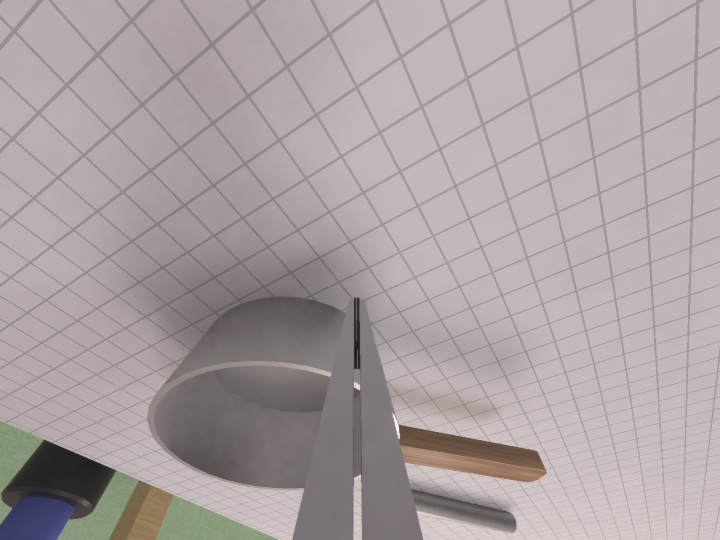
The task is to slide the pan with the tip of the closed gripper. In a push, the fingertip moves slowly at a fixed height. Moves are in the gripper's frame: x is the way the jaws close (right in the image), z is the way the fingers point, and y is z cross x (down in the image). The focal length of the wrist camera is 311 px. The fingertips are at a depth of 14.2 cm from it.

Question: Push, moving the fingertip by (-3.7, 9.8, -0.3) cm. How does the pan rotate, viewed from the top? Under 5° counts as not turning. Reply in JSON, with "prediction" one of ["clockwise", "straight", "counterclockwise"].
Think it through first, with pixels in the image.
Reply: The push goes from (356, 307) to (299, 424).
In the image, it goes mostly down.
The center of mass is at (299, 389). Projected to the push's height, it's at (292, 430).
The push's line passes through the center of mass.
Pushing down, through the center of mass, slides it with almost no turn.
Answer: {"prediction": "straight"}

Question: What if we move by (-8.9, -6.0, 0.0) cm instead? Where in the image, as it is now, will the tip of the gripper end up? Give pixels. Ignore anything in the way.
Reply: (92, 177)

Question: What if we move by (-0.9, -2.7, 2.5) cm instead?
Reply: (338, 227)
